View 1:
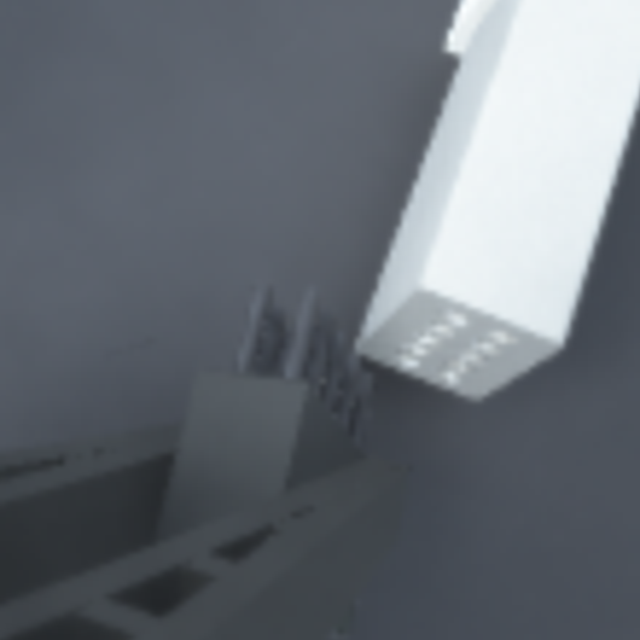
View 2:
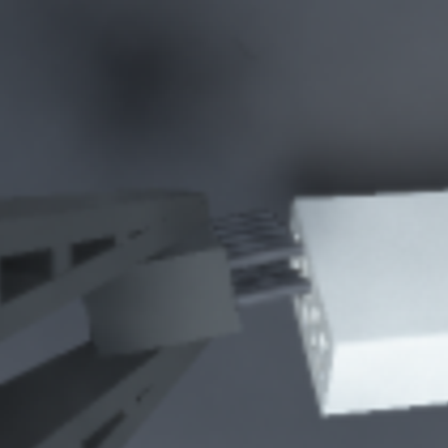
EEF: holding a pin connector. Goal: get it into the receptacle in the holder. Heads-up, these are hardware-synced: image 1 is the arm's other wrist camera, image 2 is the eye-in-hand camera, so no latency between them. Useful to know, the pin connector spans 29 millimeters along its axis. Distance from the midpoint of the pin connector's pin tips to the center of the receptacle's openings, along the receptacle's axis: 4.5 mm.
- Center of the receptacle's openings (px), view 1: [451, 348]
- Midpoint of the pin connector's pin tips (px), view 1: [318, 333]
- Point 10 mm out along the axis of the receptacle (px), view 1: [421, 435]
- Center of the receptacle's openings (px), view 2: [307, 304]
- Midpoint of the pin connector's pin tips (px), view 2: [288, 248]
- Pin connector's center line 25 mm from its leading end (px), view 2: [107, 283]
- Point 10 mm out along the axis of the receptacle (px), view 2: [240, 308]
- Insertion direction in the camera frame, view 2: [0.97, 0.00, 0.24]
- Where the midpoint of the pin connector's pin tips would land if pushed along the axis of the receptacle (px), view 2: [320, 246]
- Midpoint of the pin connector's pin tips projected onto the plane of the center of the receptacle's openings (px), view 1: [333, 294]
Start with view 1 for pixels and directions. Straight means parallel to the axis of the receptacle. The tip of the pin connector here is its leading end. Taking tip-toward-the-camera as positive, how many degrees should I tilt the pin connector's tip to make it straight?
5 degrees
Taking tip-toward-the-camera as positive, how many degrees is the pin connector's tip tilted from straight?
-5 degrees
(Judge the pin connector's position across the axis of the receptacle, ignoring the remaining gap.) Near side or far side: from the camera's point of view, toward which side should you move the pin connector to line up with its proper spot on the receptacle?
Far side
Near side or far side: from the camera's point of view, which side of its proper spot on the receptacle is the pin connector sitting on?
Near side
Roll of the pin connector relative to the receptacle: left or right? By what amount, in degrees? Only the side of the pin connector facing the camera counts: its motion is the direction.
Left, 30°
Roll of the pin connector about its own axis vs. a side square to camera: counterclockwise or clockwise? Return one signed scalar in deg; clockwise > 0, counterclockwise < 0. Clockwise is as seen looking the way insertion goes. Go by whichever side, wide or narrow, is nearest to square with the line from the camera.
-22
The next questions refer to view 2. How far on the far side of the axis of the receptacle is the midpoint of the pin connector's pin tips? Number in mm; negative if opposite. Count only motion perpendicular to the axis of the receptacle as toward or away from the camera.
-11.6
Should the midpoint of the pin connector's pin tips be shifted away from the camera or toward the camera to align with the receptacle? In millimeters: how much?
Away, 11.6 mm
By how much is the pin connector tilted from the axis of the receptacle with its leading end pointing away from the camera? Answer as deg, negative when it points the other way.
0
